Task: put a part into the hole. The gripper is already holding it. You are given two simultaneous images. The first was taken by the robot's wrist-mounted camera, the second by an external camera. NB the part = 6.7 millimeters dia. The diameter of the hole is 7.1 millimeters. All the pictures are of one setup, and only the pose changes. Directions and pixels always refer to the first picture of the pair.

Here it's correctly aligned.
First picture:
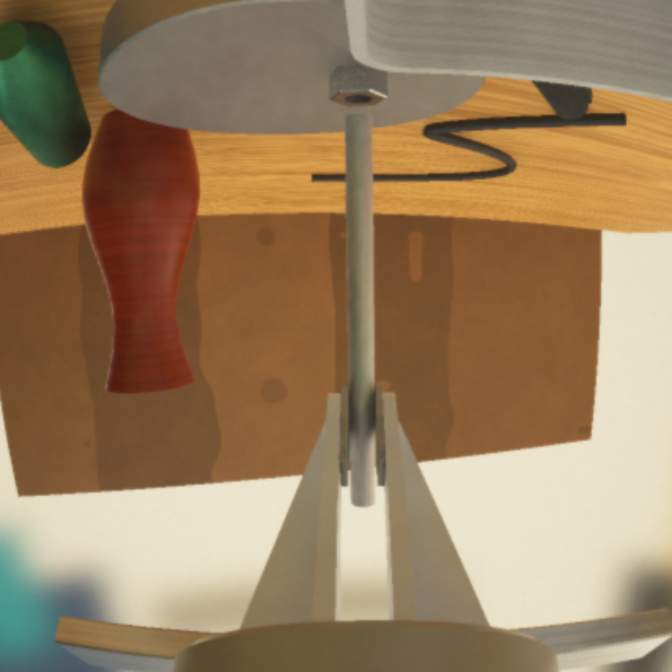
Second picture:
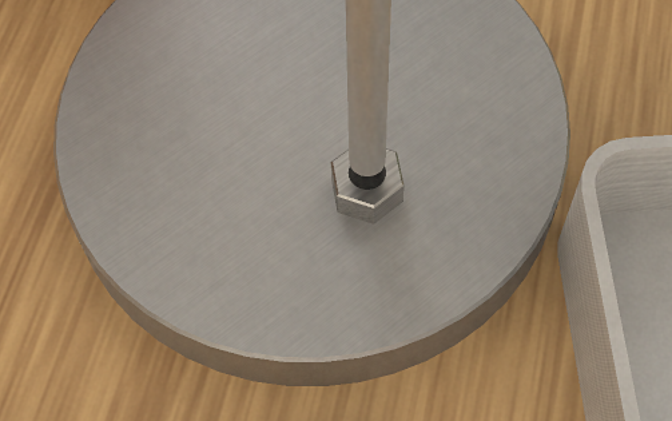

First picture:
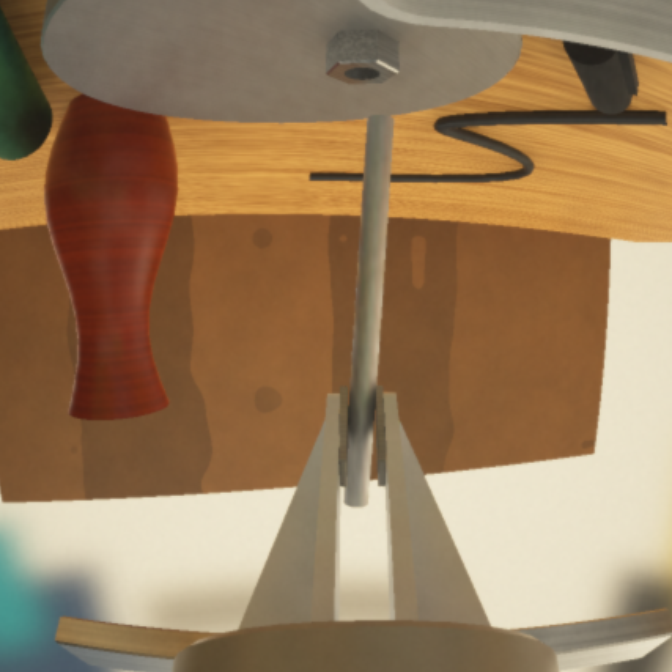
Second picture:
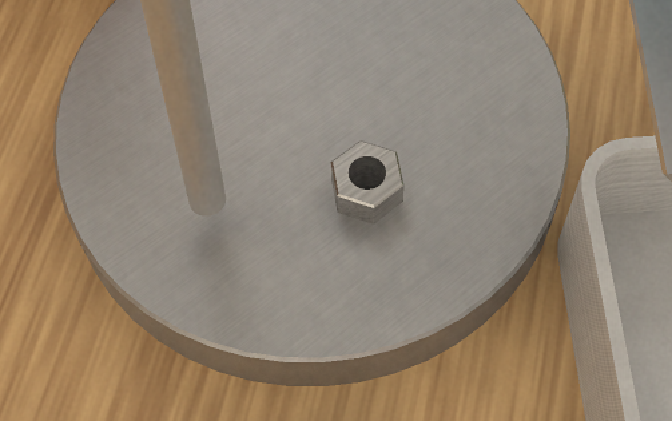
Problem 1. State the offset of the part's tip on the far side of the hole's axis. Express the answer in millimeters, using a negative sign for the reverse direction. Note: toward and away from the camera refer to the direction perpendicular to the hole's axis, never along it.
29.4
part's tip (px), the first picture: (380, 118)
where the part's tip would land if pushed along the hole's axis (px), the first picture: (380, 115)

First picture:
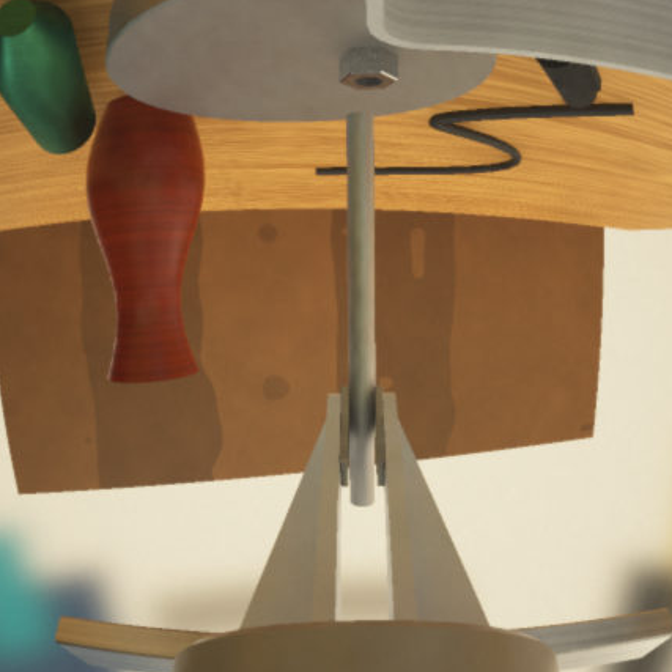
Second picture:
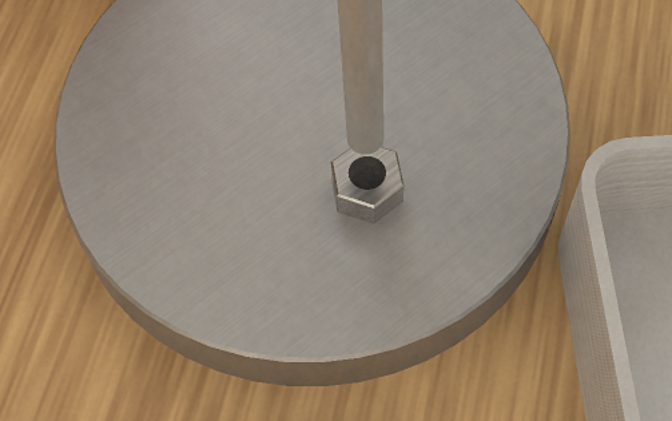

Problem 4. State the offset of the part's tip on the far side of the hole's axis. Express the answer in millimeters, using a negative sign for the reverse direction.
0.2
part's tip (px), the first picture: (360, 115)
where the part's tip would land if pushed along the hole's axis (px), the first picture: (359, 82)

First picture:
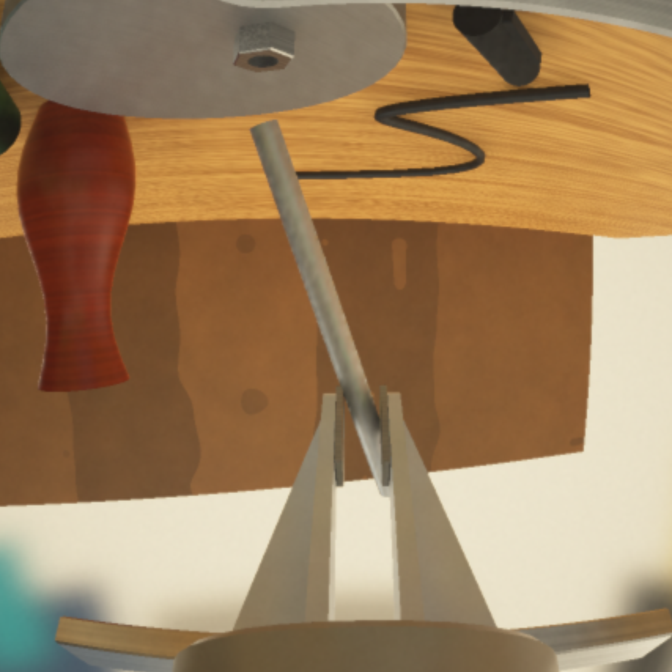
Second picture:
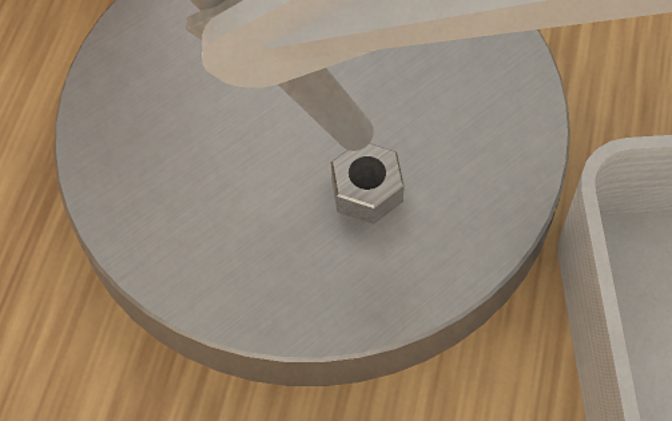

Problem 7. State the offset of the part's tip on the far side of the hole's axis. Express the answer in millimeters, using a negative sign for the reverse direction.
2.2
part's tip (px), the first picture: (263, 124)
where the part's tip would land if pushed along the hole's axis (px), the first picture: (264, 65)

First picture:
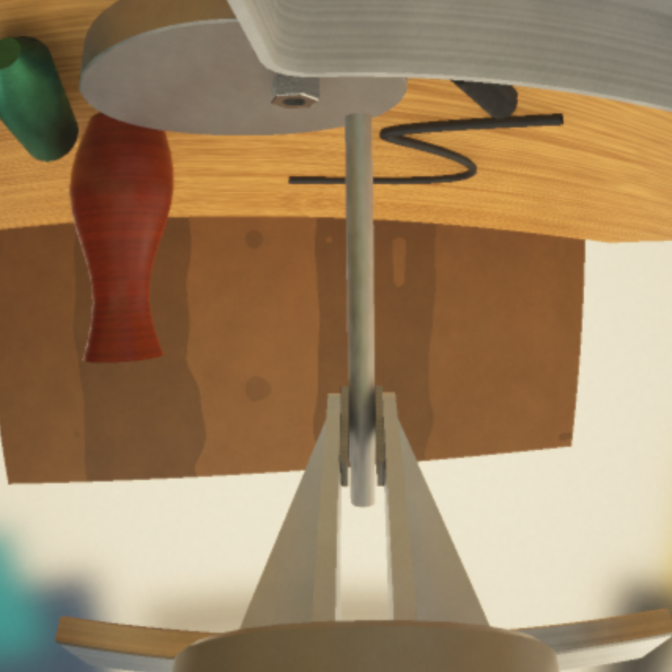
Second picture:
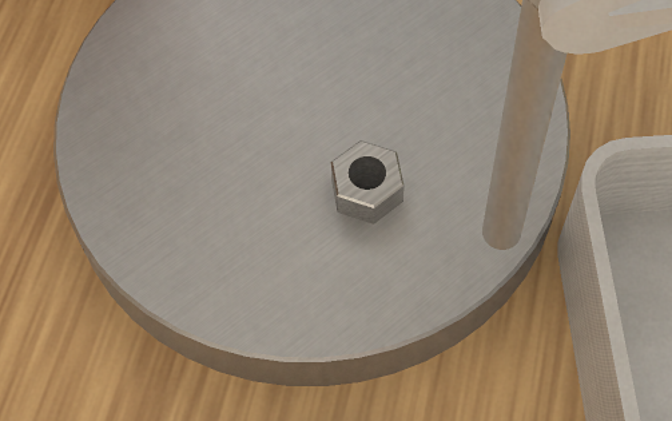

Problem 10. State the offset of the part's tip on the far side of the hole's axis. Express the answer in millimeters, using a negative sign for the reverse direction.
-23.4
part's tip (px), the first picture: (358, 117)
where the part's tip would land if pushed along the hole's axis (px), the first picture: (359, 73)
